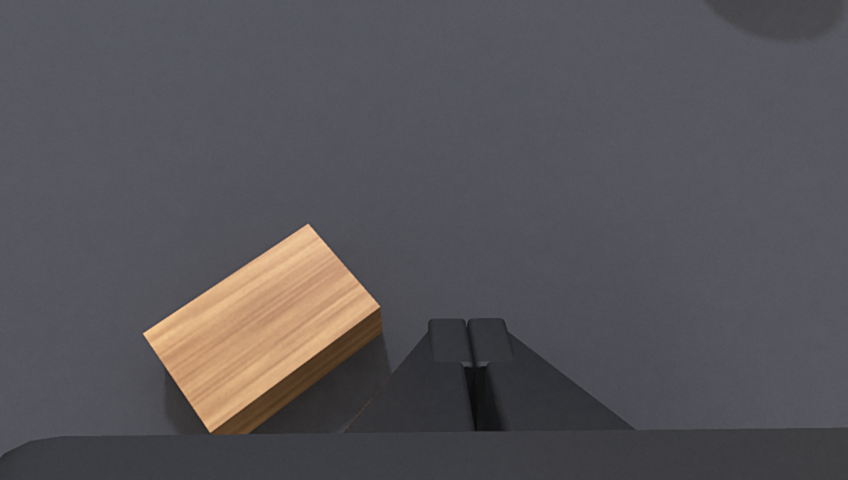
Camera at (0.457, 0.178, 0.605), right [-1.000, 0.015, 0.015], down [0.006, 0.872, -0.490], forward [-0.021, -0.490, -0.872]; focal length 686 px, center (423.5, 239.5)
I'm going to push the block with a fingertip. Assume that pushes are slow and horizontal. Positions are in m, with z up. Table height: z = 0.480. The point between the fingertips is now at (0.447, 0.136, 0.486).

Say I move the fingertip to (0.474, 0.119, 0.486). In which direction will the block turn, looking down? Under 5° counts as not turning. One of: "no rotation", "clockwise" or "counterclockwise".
counterclockwise

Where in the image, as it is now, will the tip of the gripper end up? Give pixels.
(322, 276)

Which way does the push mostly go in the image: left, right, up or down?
left
